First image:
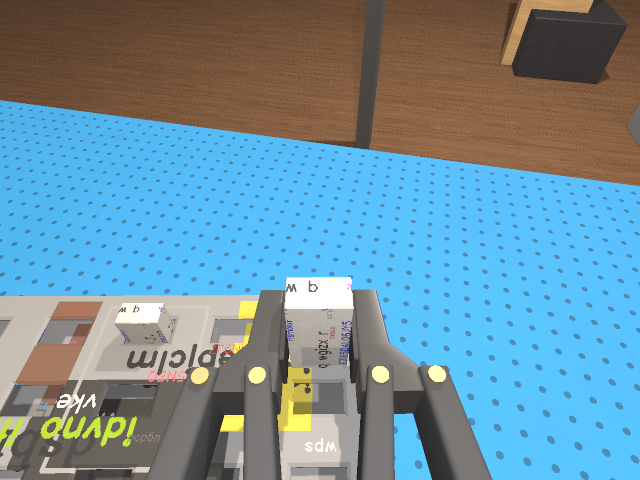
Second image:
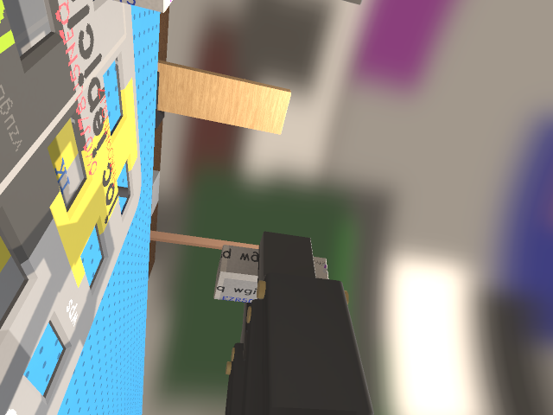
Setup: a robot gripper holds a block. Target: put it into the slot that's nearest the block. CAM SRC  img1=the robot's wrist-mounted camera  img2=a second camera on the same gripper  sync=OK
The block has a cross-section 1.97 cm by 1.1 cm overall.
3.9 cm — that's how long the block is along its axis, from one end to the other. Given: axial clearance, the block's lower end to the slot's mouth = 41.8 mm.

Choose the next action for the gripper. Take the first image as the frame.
It's lined up and straight, so slide it straight in.
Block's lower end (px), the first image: [318, 353]
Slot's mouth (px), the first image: [318, 397]
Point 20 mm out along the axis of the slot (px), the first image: [318, 378]
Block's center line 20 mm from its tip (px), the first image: [318, 325]
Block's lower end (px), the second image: [218, 272]
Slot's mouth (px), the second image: [96, 256]
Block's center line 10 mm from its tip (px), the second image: [245, 275]
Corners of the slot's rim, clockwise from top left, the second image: [99, 221], [106, 258], [93, 290], [82, 255]
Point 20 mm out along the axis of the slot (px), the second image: [156, 264]
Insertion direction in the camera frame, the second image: [-0.97, -0.16, -0.18]
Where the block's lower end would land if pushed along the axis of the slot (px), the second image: [95, 257]
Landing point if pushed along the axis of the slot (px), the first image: [318, 397]

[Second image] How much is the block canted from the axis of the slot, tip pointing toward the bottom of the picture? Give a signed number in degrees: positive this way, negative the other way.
0.0
